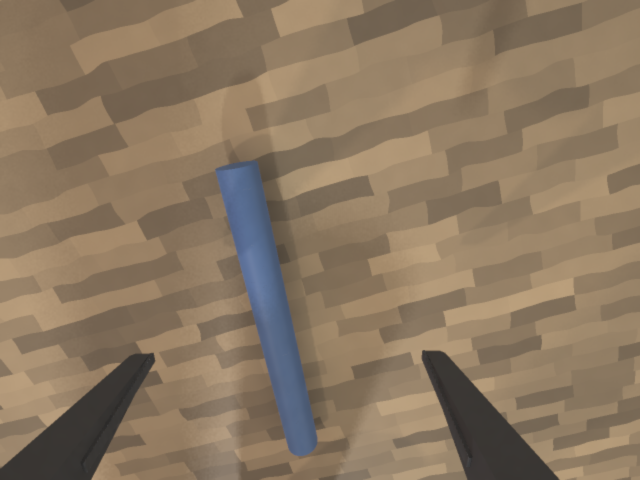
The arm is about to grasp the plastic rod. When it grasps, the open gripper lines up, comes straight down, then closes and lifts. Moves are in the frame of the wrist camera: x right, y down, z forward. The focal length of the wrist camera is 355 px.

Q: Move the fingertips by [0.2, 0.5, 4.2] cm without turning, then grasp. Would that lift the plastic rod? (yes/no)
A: yes

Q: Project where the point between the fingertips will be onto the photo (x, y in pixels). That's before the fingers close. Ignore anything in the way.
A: [300, 338]

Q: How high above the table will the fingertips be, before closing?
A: 0.7 cm
